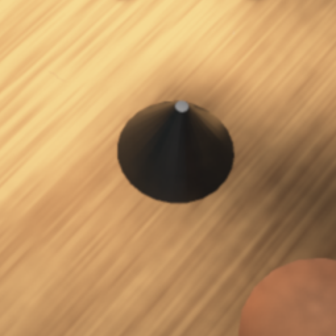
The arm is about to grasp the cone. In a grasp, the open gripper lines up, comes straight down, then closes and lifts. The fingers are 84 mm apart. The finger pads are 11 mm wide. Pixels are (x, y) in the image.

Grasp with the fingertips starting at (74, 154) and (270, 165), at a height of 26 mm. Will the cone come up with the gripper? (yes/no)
no
